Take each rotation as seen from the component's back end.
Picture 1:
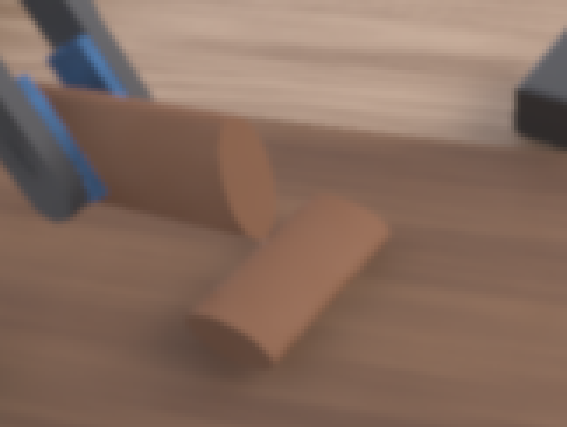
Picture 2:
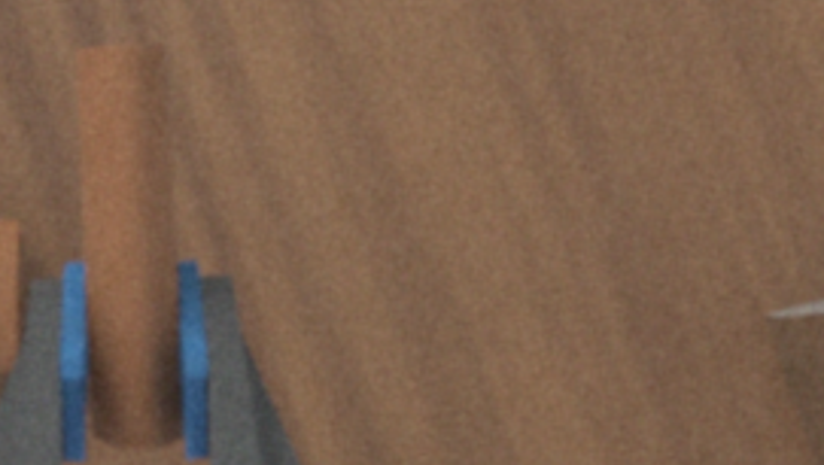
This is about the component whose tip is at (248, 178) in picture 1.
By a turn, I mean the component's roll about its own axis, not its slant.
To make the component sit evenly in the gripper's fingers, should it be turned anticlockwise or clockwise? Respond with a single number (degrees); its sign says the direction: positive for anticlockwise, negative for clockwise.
5
